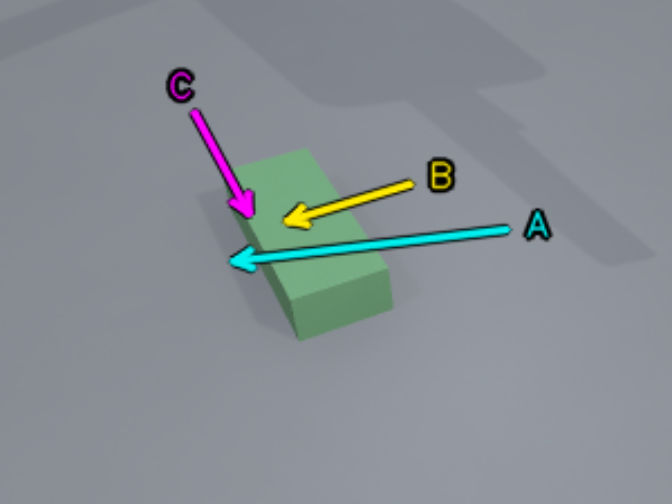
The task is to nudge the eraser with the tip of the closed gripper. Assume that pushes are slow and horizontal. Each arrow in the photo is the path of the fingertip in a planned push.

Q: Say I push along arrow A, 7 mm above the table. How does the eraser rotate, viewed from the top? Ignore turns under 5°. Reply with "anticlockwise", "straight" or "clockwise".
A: clockwise
